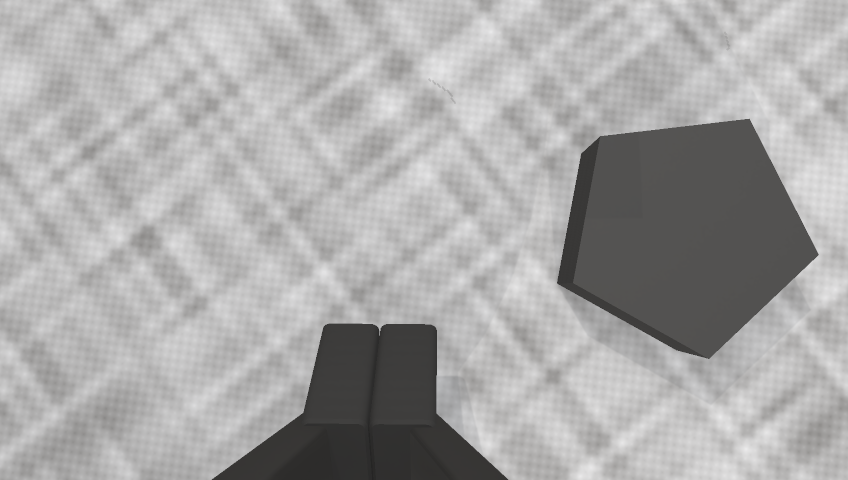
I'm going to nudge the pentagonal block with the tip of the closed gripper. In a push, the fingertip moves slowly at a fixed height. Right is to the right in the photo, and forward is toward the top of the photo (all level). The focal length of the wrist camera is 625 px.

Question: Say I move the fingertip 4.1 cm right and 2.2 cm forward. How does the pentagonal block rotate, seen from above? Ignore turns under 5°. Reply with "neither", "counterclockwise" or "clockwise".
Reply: neither
